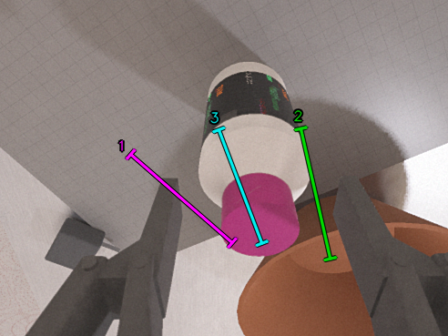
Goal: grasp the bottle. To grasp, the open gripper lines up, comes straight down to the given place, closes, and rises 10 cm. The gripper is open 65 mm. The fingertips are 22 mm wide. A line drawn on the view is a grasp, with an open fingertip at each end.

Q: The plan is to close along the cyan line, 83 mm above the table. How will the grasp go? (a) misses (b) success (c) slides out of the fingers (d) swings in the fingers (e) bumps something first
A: b
